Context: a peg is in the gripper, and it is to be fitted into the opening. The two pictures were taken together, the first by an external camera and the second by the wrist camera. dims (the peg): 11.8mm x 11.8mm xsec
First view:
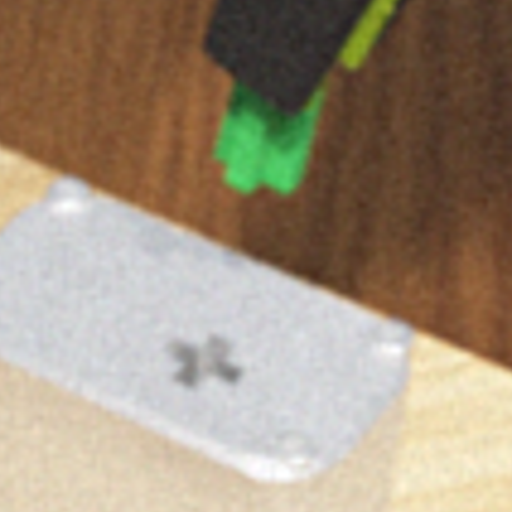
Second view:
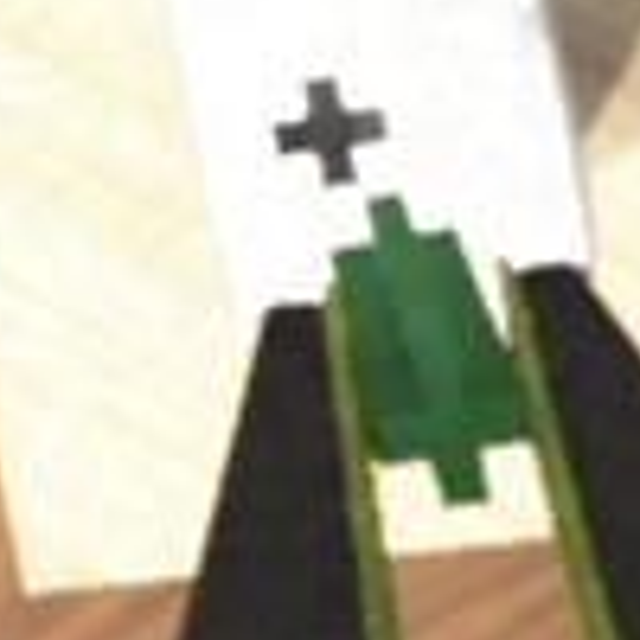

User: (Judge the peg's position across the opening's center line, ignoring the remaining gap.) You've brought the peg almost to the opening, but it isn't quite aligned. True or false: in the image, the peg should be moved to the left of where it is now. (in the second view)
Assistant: True

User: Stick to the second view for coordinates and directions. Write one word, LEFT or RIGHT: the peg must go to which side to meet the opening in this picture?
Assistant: LEFT

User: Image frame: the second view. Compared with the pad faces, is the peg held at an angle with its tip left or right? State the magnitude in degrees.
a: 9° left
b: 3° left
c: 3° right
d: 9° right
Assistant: b

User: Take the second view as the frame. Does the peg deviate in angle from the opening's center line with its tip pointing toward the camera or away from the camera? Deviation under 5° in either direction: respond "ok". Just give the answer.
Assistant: ok

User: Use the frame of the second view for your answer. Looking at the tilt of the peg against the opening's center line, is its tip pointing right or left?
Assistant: Left

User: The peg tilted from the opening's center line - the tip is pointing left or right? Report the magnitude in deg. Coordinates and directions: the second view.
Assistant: Left, 8°

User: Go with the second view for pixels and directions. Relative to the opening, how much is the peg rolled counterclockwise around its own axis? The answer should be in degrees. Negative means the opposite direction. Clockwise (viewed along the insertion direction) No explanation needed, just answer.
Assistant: 0
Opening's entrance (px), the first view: [203, 361]
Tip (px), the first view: [256, 172]
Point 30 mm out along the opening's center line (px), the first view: [221, 199]
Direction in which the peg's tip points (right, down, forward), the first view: [-0.19, 0.77, 0.61]
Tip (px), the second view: [393, 253]
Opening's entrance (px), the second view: [329, 132]
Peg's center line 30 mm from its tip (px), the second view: [448, 418]
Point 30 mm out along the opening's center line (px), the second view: [319, 237]
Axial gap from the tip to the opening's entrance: 31.5 mm
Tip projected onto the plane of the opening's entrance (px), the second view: [394, 140]
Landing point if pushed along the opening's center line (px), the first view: [236, 342]
